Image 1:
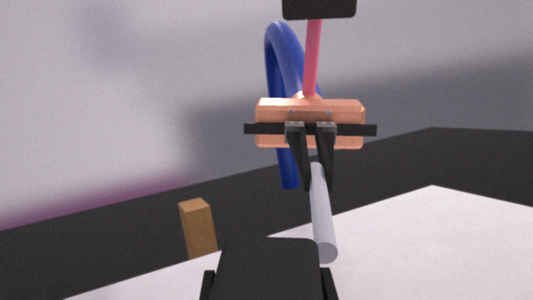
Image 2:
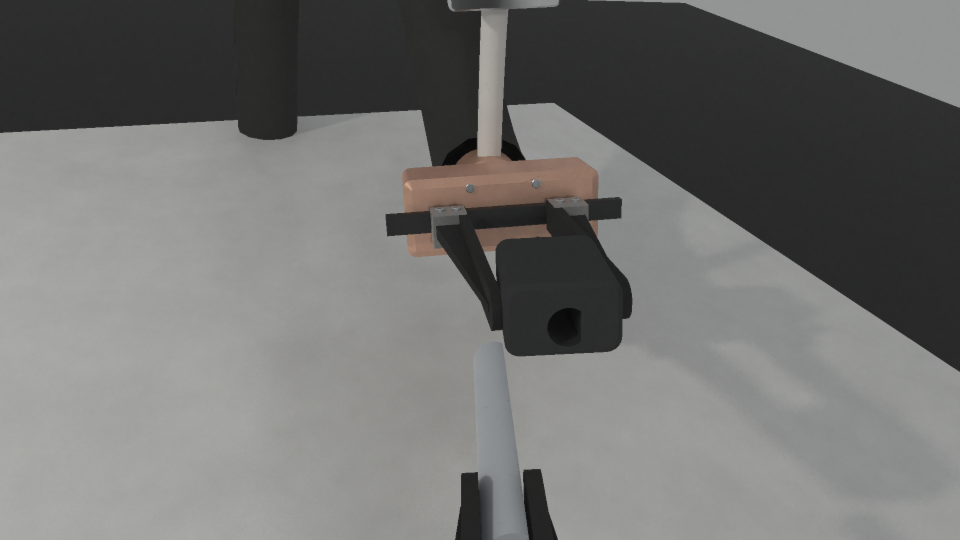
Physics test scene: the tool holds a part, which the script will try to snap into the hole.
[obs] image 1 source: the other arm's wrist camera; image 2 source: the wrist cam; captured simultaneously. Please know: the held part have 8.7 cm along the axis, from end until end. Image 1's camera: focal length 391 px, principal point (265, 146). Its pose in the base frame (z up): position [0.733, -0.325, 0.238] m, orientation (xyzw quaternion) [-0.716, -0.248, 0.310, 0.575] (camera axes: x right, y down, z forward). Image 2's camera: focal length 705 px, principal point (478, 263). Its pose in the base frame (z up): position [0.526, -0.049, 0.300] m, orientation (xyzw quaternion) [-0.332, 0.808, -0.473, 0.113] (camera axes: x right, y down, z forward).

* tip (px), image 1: (324, 253)
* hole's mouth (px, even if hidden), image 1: (267, 263)
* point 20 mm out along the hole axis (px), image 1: (269, 236)
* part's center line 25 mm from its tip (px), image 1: (320, 222)
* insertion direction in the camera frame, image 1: [-0.06, 0.38, -0.92]
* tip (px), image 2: (493, 359)
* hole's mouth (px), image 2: (568, 327)
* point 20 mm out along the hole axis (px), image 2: (577, 354)
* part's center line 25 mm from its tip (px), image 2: (497, 399)
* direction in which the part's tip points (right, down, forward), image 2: [-0.03, -0.32, 0.95]
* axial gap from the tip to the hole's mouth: 13.4 mm
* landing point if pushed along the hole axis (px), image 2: (491, 341)
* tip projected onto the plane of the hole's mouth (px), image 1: (326, 272)
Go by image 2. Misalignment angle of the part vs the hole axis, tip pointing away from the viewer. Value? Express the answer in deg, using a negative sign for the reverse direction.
0
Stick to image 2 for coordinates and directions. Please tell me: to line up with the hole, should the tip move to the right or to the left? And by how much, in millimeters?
25.9 mm right
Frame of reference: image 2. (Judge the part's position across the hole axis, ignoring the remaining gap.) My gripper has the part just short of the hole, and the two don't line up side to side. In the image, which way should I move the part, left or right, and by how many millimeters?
Right, 25.9 mm
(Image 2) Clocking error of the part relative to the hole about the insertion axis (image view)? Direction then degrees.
CCW 5 deg
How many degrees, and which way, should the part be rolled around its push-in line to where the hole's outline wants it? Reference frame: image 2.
5° clockwise.
